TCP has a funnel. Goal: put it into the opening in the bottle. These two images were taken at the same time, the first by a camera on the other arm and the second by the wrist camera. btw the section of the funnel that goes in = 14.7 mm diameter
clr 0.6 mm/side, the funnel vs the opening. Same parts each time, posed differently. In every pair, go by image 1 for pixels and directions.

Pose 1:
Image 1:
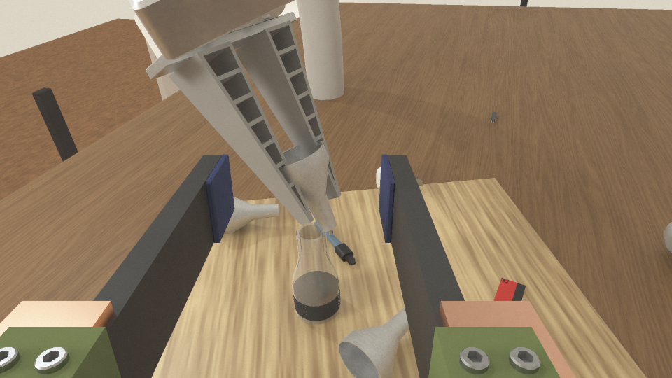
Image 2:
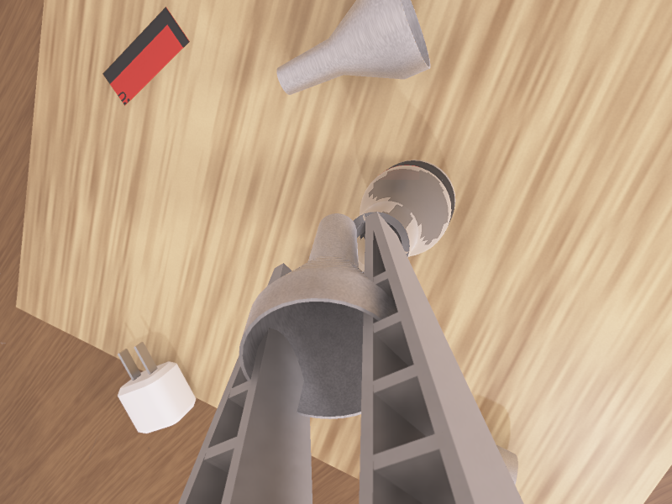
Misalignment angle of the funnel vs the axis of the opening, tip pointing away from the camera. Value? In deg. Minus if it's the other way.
-12
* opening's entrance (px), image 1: x=310, y=232
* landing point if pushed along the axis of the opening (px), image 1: x=329, y=231
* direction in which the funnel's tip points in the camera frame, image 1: [0.36, 0.86, 0.37]

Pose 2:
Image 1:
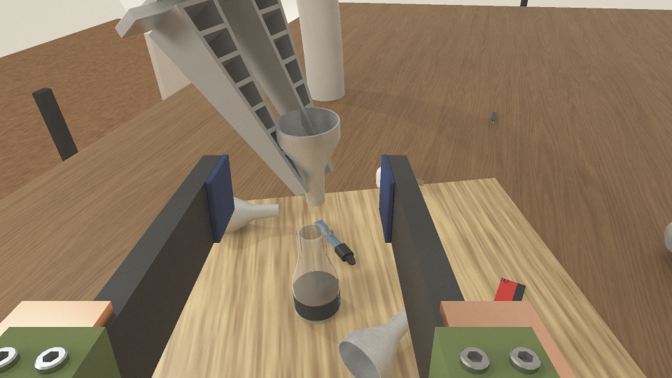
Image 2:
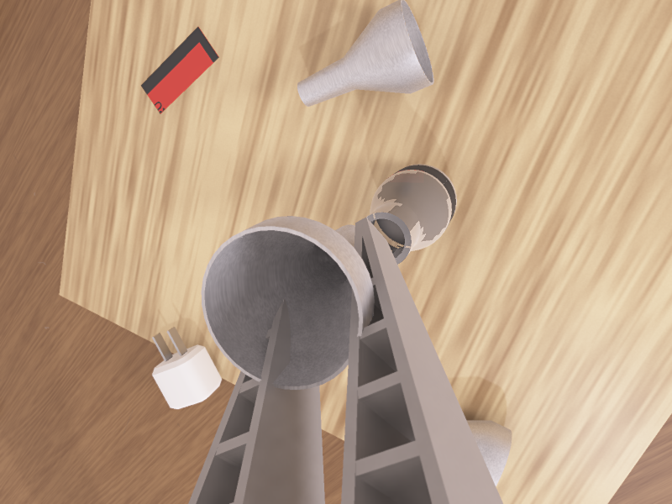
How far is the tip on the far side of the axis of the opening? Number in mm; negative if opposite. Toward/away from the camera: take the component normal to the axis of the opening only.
-5
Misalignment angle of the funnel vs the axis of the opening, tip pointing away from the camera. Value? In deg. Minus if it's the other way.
1
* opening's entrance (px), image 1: x=310, y=232
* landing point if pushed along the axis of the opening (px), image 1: x=318, y=236
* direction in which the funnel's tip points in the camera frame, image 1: [0.06, 0.81, 0.58]
